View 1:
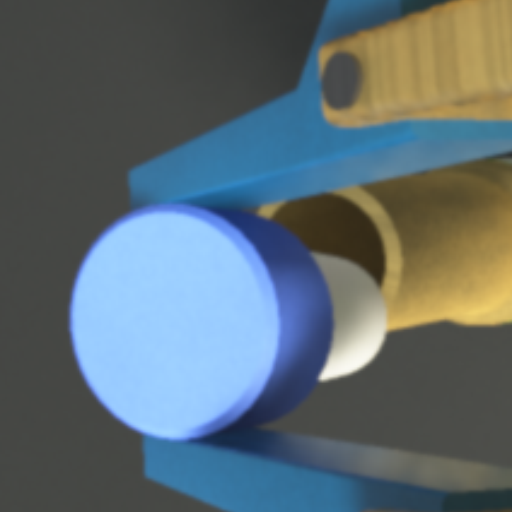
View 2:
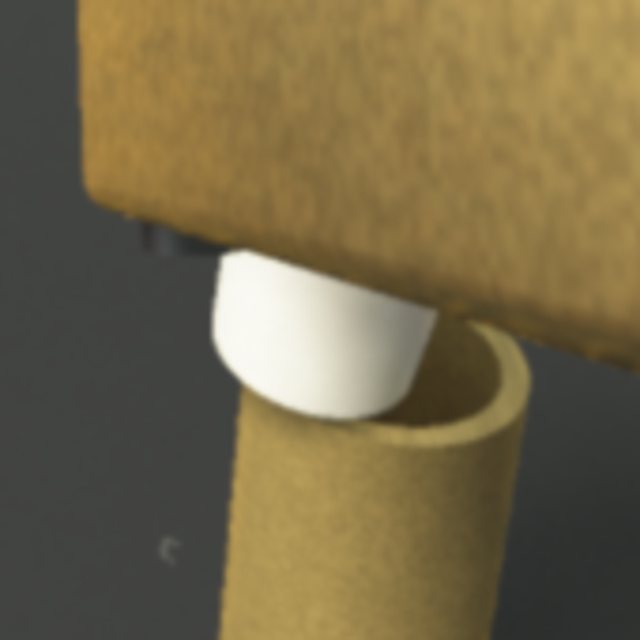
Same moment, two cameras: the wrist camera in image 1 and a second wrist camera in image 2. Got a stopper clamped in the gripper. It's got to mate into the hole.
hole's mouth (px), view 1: (319, 258)
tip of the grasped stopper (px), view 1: (325, 315)
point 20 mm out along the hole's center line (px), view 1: (234, 268)
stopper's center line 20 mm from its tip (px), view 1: (253, 317)
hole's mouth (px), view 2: (385, 353)
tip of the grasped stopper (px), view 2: (312, 345)
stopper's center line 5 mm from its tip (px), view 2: (324, 296)
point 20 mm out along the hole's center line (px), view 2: (411, 144)
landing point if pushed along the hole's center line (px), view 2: (308, 377)
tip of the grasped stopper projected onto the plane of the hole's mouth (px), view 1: (338, 313)
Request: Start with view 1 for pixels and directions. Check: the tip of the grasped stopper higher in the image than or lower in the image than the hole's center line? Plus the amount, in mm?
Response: 7.7 mm lower
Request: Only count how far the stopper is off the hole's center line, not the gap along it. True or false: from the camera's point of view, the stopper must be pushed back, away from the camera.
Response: True
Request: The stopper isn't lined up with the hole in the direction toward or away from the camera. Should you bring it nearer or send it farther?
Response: Farther
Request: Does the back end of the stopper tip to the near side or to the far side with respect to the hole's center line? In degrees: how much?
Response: 6° to the near side
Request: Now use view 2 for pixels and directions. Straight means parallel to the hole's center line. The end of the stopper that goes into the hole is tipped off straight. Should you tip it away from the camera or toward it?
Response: toward
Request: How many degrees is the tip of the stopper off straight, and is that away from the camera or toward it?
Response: 3°, away from the camera
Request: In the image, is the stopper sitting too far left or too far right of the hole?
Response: Left
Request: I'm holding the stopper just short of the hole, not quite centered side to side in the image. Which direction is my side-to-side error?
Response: Leftward.
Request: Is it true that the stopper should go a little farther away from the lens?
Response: Yes
